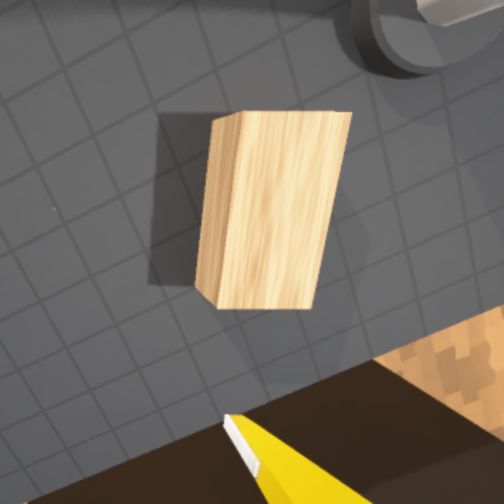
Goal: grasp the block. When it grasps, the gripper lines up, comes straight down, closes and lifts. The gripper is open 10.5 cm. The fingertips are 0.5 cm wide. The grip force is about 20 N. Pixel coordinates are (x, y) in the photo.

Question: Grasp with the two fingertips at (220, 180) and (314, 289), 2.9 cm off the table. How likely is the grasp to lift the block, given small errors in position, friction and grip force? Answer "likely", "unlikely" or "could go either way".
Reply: could go either way
